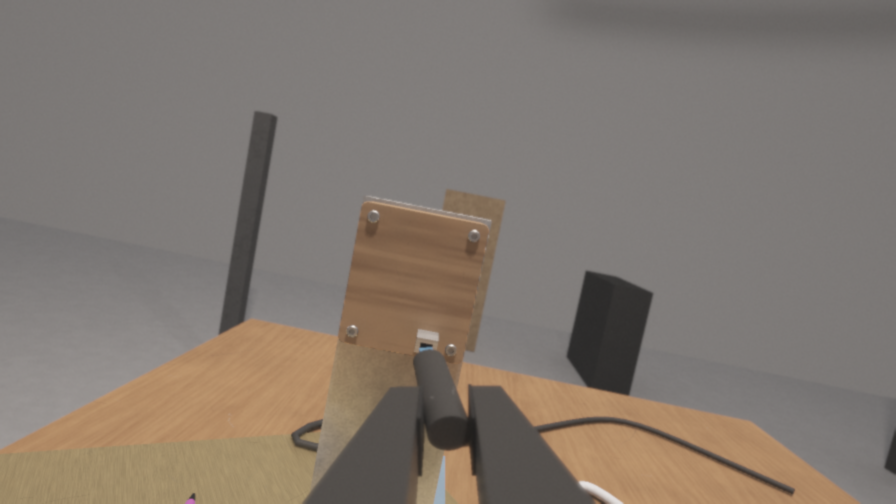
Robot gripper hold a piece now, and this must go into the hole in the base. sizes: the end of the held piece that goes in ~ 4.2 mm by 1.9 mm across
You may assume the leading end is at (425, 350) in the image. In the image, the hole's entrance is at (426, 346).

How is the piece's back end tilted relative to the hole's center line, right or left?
Right
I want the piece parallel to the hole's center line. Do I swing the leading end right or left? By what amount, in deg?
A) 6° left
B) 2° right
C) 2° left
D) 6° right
D
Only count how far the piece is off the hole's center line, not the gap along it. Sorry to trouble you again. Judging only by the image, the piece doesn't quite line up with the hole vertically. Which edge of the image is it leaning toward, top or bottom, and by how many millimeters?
Top, 6.3 mm
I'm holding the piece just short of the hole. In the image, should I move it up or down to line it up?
down
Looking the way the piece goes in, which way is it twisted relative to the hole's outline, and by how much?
Counterclockwise, 12°
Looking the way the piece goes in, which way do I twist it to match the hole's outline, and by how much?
Clockwise, 12°
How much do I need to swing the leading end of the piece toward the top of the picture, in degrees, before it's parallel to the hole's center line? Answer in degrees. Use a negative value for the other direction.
-1
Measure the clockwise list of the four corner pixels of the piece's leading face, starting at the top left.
(419, 347), (432, 347), (432, 352), (419, 353)
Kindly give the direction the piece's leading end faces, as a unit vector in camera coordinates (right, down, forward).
[-0.11, -0.10, 0.99]
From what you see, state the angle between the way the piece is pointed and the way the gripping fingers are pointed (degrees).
8°
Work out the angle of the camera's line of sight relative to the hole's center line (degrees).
16°
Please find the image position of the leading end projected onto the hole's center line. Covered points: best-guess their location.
(424, 369)
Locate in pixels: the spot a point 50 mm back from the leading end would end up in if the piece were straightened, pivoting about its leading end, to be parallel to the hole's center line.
(420, 411)
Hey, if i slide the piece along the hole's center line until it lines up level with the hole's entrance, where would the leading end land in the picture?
(427, 330)
